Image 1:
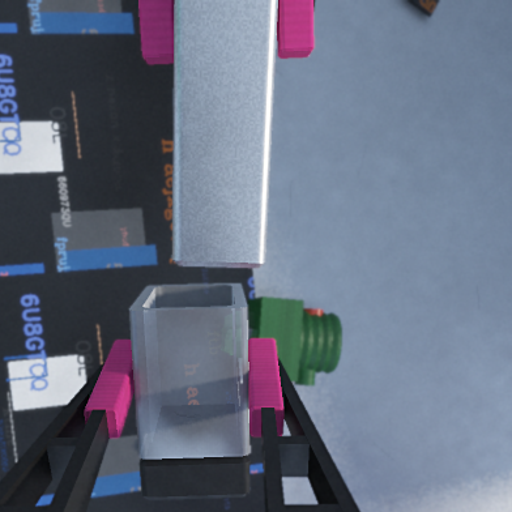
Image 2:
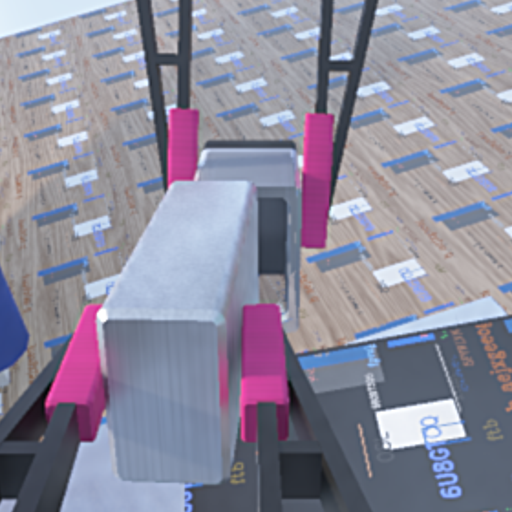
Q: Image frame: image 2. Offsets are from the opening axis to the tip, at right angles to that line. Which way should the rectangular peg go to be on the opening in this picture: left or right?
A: right
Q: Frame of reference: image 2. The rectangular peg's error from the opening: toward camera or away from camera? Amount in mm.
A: Toward camera, 6.7 mm.
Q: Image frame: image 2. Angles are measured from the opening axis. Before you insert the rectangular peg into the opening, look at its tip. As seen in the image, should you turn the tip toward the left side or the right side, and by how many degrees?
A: The left side, 3 degrees
